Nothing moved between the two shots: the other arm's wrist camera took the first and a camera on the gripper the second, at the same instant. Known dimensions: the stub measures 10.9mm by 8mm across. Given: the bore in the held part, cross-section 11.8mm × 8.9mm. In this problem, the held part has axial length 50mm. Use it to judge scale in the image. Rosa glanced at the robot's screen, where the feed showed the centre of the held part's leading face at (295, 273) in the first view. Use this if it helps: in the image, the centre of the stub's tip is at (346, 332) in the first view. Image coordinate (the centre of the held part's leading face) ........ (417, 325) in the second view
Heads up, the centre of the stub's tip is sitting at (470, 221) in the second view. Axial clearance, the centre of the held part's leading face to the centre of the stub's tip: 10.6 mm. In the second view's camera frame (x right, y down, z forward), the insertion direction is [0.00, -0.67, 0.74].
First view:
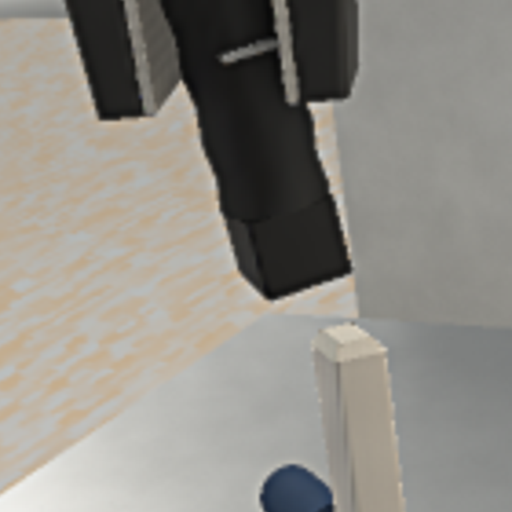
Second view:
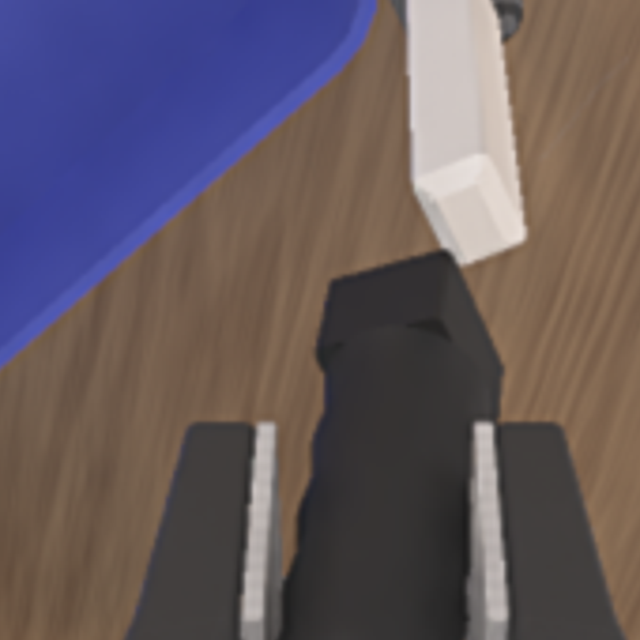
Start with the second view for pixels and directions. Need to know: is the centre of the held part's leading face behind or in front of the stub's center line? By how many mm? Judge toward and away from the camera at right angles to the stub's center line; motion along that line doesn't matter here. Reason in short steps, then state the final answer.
The second view: leading end at (417, 325), stub at (470, 221)
The first view: leading end at (295, 273), stub at (346, 332)
Let g be the gap along the axis, d the offset away from the second view's camera, and s the offset to the right in the second view
s ≈ -5.6 mm
In the second view it looks 9.1 mm out along the axis: 0.52 g + 0.85 d + 0.03 s = 9.1
In the first view it looks 8.7 mm out along the axis: 0.95 g - 0.32 d - 0.01 s = 8.7
Solving: g = 10.6 mm, d = 4.4 mm
Answer: Behind, 4.4 mm
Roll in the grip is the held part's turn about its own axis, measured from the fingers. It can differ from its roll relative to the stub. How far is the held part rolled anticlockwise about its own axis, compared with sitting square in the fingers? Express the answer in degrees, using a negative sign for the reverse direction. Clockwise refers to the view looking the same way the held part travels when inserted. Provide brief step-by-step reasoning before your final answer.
Across its leading end, its midline runs from (357, 341) to (479, 309)
Square in the fingers, that would run from (352, 320) to (483, 329)
So it's rolled about 23° anticlockwise
Answer: 23
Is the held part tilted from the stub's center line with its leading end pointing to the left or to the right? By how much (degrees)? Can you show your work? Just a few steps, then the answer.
Leading end at (417, 325)
30 mm back along its center line: (384, 549)
If it were straight, that would be at (425, 536)
The difference has a component of 42.2 px to the left
At about 12.23 px/mm, that's 42.2 / 12.23 = 3.5 mm
Its rear end leans asin(3.5 / 30) = 7° that way, so its leading end points to the right
Answer: Right, 7 deg
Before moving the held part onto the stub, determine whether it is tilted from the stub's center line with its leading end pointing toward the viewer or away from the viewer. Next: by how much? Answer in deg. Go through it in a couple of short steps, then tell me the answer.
Leading end at (417, 325)
30 mm back along its center line: (384, 549)
If it were straight, that would be at (425, 536)
The difference has a component of 13.2 px away from the viewer
At about 9.15 px/mm, that's 13.2 / 9.15 = 1.4 mm
Its rear end leans asin(1.4 / 30) = 3° that way, so its leading end points toward the viewer
Answer: Toward, 3 deg
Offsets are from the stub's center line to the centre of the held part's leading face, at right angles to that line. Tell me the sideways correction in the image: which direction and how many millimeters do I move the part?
Right, 5.6 mm
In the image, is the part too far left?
Yes
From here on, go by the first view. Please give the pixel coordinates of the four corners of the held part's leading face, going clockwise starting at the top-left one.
(237, 272), (320, 244), (355, 273), (268, 303)
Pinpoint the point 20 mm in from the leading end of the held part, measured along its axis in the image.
(255, 126)
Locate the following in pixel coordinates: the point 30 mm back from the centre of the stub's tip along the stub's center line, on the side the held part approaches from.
(317, 114)
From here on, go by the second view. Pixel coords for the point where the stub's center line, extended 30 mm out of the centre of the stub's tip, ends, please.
(485, 409)
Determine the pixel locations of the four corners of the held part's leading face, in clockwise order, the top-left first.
(325, 278), (450, 244), (507, 370), (387, 400)
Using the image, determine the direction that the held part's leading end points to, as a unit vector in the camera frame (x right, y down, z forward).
[0.11, -0.71, 0.70]
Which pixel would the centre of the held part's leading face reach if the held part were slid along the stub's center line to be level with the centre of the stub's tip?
(415, 264)
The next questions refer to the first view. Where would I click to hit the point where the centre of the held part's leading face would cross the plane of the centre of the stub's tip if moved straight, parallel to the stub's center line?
(306, 347)
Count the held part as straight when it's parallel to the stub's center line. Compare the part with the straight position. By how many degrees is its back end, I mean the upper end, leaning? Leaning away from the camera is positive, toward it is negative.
-2°
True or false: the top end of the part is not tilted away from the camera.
True
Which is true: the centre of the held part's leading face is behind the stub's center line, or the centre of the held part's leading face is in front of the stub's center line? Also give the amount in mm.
In front, 4.1 mm
